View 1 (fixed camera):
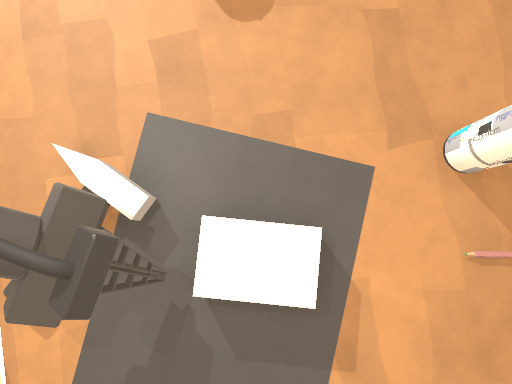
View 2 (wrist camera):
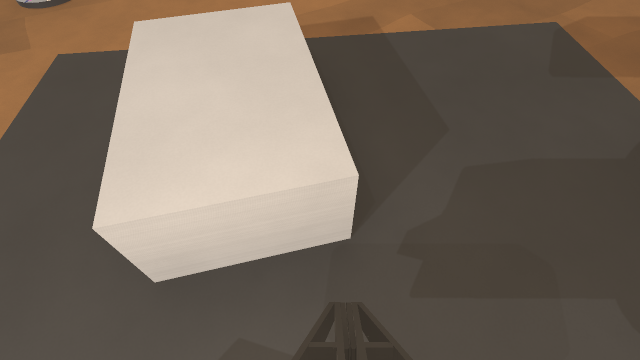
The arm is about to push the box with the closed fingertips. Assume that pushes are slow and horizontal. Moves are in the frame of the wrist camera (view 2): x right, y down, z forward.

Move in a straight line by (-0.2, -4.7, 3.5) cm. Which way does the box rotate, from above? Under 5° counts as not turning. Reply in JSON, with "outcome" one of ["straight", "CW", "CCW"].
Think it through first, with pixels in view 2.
The push goes from (345, 310) to (334, 167).
In view 2, it goes mostly up.
The center of mass is at (232, 120). Projected to the push's height, it's at (231, 115).
The push's line passes right of the center of mass.
Pushing up, right of the center of mass, turns it counterclockwise.
Answer: {"outcome": "CCW"}

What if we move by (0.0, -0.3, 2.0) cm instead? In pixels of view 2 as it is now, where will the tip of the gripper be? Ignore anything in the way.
(341, 279)
